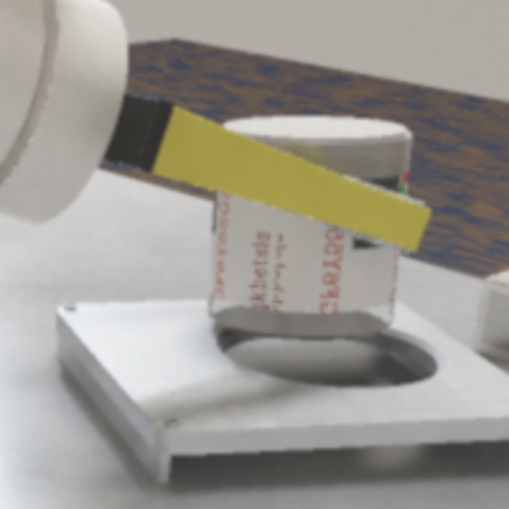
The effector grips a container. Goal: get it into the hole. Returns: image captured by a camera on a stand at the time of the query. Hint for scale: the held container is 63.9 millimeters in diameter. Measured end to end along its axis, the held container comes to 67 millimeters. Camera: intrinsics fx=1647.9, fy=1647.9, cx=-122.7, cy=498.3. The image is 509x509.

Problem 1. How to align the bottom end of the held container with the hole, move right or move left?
right
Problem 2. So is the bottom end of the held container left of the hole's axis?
yes
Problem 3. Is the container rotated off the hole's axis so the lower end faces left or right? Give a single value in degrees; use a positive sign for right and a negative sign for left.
3
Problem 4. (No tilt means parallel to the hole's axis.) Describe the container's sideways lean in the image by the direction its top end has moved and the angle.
Left, 3°
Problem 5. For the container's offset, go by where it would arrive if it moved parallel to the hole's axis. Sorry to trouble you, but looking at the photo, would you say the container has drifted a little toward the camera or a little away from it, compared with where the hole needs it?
away
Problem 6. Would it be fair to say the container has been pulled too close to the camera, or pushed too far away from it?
pushed
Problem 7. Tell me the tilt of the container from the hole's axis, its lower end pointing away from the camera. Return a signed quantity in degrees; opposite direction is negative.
-4
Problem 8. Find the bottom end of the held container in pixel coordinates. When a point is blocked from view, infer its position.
(298, 320)
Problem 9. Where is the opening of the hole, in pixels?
(329, 349)
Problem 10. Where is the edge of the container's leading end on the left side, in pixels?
(213, 316)
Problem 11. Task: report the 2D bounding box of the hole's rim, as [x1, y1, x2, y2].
[222, 317, 439, 386]
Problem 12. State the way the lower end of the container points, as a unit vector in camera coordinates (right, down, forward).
[0.01, 0.94, 0.33]
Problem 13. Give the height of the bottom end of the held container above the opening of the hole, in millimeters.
3.5 mm
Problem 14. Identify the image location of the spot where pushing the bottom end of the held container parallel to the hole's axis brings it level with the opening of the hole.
(297, 329)
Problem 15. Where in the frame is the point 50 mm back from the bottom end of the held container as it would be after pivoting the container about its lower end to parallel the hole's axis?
(316, 180)
